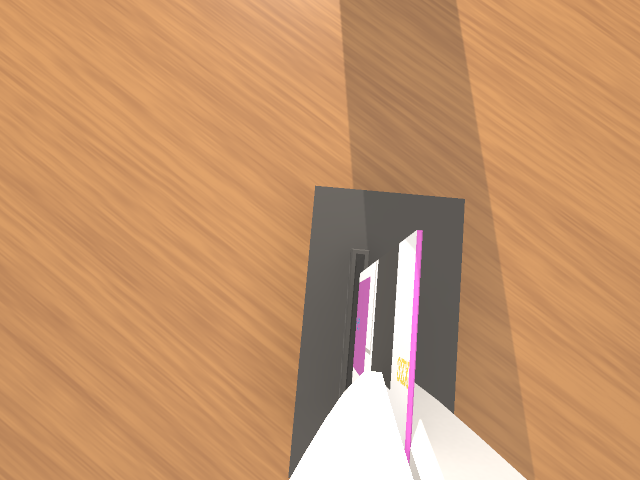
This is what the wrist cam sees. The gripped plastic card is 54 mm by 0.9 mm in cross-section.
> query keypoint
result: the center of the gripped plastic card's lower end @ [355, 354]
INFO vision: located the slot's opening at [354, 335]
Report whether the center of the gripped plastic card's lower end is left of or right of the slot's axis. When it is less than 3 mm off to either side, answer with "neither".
neither
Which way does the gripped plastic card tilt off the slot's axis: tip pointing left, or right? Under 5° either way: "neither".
neither
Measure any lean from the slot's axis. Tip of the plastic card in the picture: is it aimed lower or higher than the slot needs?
lower
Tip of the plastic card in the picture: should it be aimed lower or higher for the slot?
higher
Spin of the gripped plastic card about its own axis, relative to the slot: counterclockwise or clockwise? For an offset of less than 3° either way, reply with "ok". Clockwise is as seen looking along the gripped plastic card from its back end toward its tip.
ok
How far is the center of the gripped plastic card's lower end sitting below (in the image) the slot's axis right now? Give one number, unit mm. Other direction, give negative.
6
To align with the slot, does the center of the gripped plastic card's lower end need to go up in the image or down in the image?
Up
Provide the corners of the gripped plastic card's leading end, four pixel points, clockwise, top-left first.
[359, 277], [362, 277], [350, 434], [347, 434]
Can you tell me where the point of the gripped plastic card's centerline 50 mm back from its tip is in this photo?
[376, 375]
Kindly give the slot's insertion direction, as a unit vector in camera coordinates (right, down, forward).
[0.00, 0.12, 0.99]
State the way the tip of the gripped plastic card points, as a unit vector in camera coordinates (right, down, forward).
[-0.02, 0.15, 0.99]
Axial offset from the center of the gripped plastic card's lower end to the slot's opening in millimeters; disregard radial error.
Unclear from nearly end-on: roughly 0 to 6 mm. A side view would settle it.
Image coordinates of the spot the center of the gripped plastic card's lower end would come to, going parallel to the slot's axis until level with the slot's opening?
[354, 353]
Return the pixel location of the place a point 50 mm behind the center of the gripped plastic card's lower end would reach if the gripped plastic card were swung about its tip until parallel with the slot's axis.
[373, 382]
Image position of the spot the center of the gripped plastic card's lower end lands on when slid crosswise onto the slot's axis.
[354, 336]
